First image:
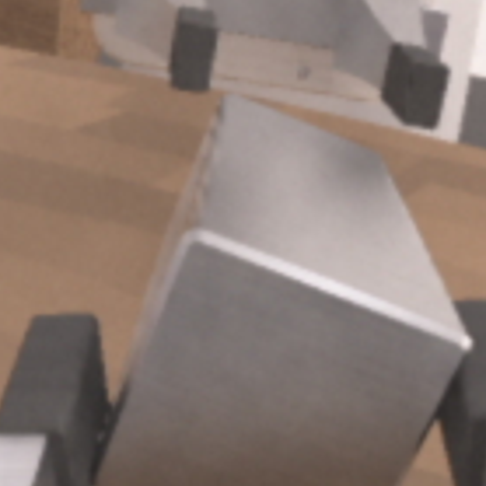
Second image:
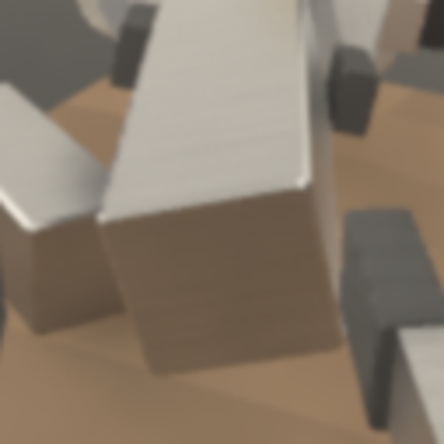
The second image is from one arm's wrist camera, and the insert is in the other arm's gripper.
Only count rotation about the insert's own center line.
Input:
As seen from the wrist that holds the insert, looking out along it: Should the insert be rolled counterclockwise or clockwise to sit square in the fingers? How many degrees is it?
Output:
Counterclockwise, 25 deg

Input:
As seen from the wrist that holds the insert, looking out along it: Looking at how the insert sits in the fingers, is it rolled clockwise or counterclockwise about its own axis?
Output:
Clockwise
